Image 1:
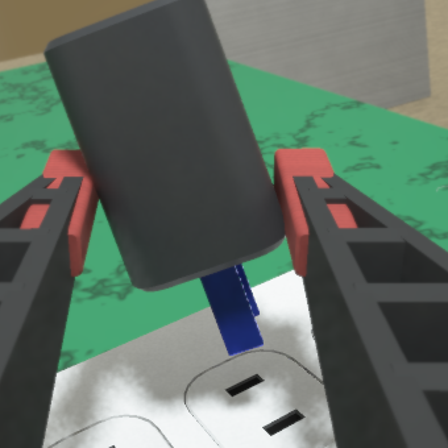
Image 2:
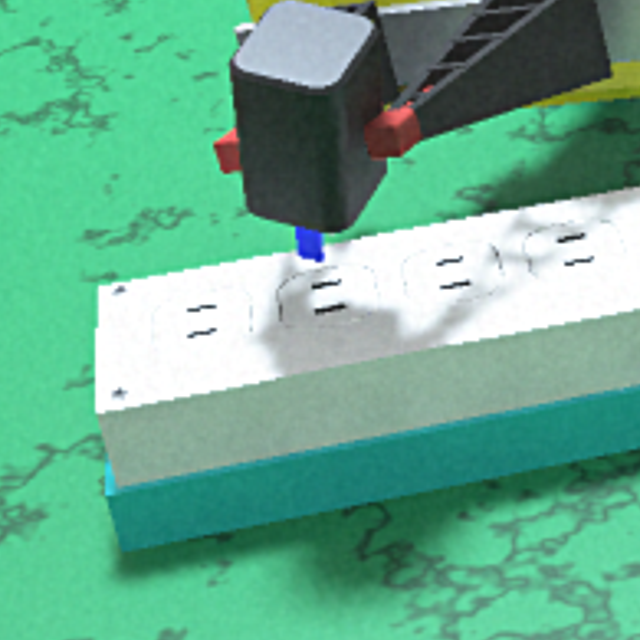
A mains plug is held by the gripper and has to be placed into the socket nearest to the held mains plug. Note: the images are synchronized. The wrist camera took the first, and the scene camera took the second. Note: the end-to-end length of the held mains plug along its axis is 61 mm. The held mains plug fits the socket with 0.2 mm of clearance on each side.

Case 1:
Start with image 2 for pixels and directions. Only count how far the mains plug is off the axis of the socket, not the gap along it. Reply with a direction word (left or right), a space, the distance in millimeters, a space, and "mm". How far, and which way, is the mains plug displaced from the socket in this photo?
right 1.3 mm
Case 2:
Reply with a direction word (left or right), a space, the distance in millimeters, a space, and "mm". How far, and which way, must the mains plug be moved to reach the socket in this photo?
left 1.3 mm
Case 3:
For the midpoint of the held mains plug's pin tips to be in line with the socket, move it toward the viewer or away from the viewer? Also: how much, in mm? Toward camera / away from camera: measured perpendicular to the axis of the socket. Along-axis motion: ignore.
0.5 mm away
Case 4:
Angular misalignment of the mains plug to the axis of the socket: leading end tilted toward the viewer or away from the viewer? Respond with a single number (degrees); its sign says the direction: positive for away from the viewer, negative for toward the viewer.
+15
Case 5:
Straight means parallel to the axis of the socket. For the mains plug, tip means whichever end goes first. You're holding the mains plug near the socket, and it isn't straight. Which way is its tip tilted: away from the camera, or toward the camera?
away
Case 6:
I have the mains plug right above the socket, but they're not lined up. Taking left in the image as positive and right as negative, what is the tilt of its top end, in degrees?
-5°
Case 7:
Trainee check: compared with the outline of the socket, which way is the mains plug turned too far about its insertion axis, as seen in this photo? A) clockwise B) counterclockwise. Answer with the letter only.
A
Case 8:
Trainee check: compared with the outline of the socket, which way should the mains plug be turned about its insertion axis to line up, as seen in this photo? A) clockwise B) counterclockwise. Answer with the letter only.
B
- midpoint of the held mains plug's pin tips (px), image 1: [245, 333]
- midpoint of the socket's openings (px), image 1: [263, 402]
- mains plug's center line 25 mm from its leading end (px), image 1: [197, 205]
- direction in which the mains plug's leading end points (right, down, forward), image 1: [0.35, 0.94, 0.06]
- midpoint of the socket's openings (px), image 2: [328, 296]
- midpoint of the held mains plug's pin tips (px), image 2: [322, 243]
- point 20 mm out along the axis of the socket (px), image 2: [312, 225]
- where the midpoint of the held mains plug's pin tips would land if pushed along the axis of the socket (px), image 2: [333, 296]
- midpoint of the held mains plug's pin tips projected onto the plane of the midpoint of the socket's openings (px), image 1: [256, 404]
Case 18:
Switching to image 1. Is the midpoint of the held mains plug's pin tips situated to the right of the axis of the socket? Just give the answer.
no
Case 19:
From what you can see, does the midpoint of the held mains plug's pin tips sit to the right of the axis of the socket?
no
